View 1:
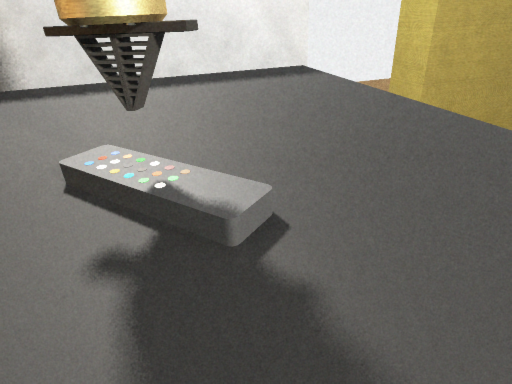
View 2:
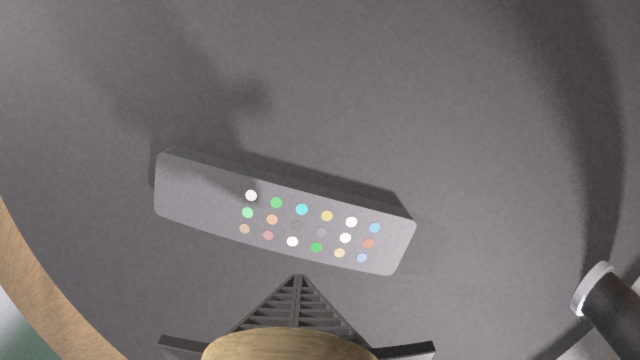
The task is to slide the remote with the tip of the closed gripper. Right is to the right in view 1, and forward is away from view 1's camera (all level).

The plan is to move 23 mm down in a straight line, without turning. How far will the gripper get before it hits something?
All the way
